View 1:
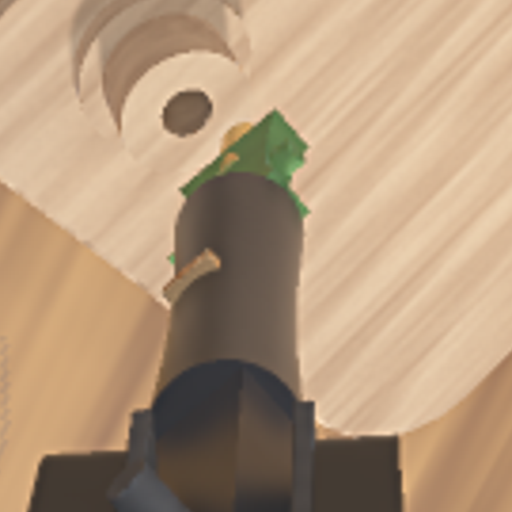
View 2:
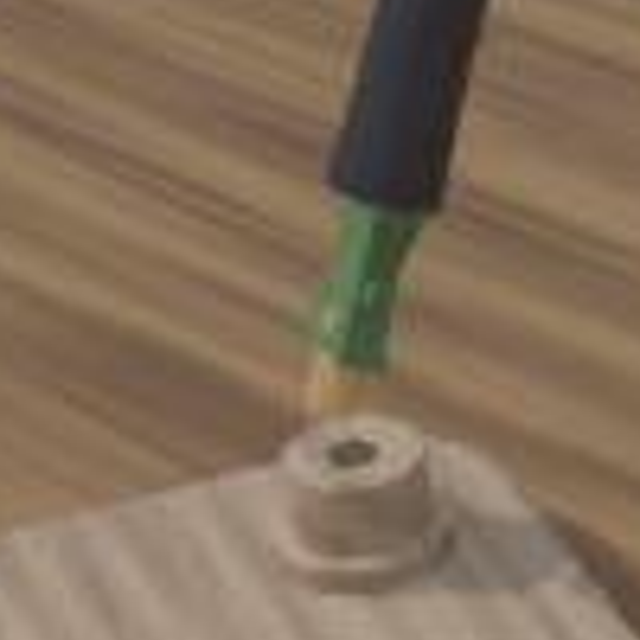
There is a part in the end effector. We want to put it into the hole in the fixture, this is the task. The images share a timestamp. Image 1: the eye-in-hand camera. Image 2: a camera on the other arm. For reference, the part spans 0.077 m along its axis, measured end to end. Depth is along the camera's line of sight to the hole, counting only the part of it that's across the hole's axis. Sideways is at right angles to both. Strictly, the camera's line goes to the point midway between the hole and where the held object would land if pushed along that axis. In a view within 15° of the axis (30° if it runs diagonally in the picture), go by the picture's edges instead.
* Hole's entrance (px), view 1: (187, 112)
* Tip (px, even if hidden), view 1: (245, 143)
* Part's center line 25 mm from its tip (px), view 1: (236, 277)
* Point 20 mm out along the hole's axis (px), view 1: (261, 258)
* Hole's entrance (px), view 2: (353, 452)
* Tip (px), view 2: (327, 412)
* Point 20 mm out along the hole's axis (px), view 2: (323, 230)
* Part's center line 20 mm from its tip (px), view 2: (389, 171)
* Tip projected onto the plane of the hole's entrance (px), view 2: (336, 473)
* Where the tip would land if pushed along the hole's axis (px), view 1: (225, 106)

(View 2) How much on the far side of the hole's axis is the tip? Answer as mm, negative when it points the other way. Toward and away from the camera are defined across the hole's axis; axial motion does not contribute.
-2.9

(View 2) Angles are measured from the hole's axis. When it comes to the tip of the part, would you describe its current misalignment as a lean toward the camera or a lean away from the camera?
Toward

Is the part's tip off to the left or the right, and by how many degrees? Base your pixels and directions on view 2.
The left, 20.6°

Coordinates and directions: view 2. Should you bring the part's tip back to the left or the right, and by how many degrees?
The right, 20.6°

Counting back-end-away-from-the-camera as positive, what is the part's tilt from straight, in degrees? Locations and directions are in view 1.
-20.3 degrees

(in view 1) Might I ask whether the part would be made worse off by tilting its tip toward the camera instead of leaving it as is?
No

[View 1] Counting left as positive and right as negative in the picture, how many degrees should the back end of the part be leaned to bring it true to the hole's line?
-11.4°
